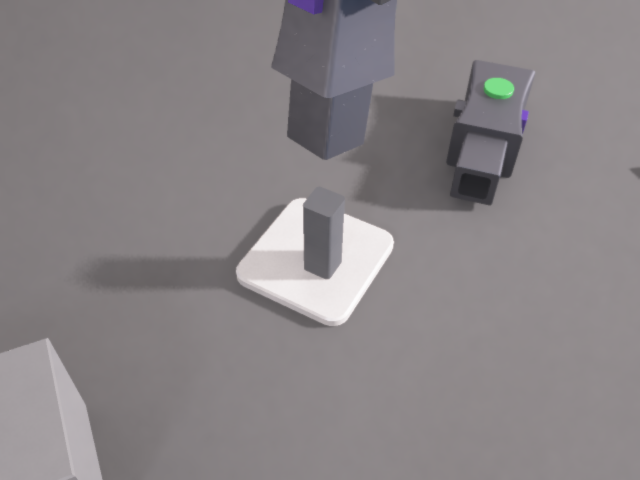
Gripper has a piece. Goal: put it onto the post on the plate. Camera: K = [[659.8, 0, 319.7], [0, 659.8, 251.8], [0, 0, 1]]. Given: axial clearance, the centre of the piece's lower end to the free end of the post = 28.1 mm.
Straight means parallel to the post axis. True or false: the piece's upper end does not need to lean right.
true
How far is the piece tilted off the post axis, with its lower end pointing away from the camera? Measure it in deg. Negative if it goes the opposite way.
-10
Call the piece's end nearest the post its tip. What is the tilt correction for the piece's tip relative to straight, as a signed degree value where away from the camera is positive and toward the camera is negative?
+10°
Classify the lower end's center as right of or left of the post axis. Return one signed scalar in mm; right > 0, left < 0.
0.1
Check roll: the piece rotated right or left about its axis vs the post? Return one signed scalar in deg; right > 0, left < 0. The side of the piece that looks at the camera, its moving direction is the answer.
-17
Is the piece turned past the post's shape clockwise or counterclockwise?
clockwise
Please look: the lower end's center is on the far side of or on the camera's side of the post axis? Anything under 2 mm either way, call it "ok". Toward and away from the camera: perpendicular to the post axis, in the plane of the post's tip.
ok
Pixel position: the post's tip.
(323, 201)
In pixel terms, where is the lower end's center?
(325, 140)
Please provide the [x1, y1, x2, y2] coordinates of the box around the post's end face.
[301, 185, 346, 218]
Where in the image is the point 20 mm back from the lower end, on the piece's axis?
(332, 82)
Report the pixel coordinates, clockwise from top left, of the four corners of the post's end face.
(317, 185), (346, 197), (330, 218), (301, 205)
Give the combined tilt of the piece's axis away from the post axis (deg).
11
